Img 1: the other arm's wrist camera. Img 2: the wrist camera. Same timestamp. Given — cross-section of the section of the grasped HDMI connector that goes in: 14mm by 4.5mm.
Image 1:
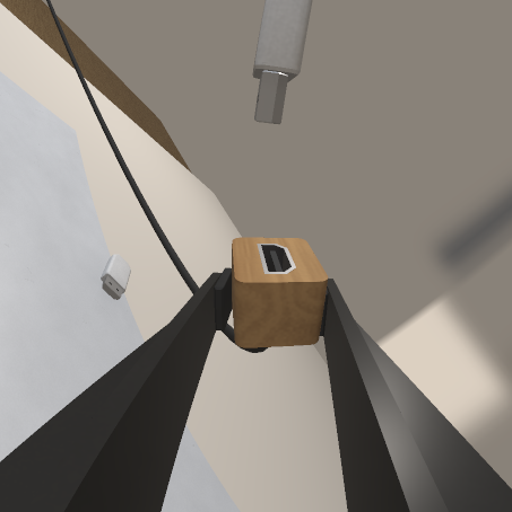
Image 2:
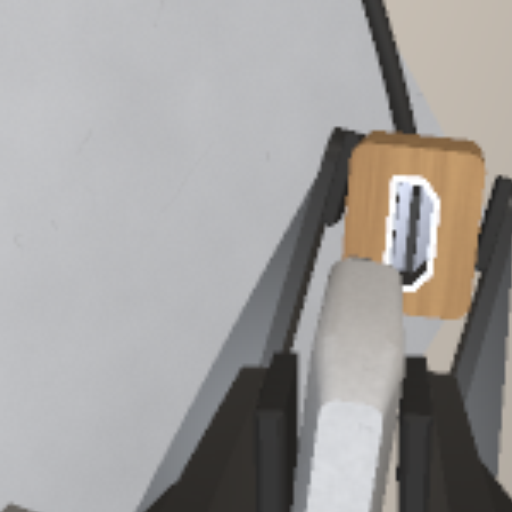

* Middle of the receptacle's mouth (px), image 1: (276, 257)
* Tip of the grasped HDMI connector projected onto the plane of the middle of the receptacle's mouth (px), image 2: (377, 257)

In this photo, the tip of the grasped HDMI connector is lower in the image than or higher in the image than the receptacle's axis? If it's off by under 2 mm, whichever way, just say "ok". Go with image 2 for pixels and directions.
Lower

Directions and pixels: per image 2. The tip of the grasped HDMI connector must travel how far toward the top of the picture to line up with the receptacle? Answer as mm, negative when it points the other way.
3.3
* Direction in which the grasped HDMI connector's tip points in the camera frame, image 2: [-0.04, -0.31, 0.95]

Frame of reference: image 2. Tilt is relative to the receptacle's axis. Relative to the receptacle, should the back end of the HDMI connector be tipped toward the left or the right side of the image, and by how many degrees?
Toward the left side, 4 degrees

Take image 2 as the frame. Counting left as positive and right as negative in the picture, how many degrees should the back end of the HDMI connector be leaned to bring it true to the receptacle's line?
4°

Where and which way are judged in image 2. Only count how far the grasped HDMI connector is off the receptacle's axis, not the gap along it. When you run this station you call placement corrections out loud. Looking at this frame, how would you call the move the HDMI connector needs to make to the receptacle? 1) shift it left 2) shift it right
2
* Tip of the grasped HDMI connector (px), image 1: (266, 122)
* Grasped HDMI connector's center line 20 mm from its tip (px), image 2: (352, 375)
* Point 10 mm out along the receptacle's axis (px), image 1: (279, 214)
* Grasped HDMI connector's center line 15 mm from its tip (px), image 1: (278, 46)

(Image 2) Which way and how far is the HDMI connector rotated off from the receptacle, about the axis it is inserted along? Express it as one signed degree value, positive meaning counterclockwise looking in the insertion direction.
-3°
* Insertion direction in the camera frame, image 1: [-0.09, 0.90, 0.43]
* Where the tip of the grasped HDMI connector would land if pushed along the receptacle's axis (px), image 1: (257, 264)
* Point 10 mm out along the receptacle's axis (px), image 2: (408, 250)
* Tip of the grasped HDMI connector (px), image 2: (358, 316)
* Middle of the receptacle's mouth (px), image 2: (411, 235)
